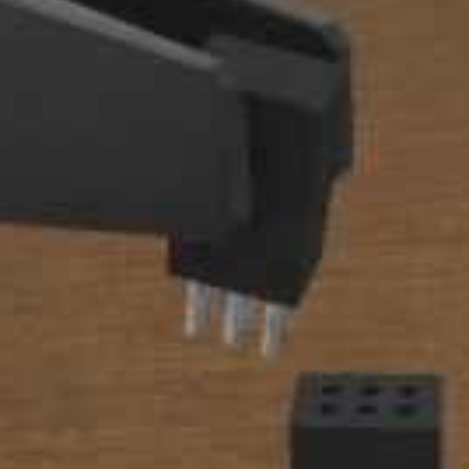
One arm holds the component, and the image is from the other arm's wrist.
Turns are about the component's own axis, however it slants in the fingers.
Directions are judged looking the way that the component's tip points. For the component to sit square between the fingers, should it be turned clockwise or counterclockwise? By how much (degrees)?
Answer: Clockwise, 24°
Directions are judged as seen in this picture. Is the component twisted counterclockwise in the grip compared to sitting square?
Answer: Yes
